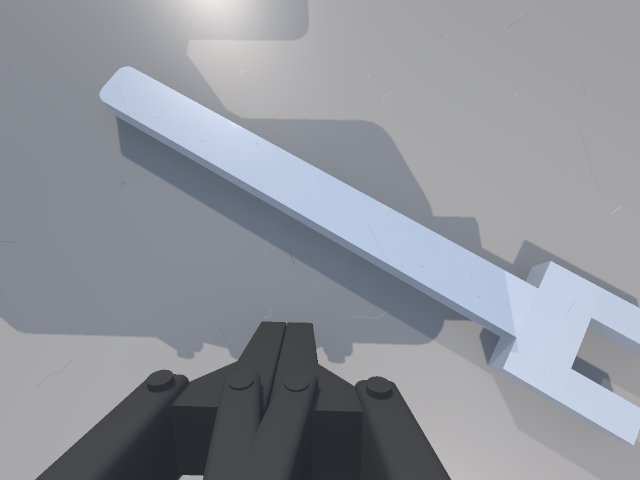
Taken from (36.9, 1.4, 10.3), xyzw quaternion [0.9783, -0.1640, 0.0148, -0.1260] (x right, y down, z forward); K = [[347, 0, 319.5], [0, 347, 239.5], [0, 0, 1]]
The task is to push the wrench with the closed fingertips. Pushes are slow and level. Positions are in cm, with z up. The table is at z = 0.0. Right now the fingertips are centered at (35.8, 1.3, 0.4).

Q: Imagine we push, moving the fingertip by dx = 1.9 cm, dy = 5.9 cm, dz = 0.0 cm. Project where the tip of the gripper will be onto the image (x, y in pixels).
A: (288, 143)

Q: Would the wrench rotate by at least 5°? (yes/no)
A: yes
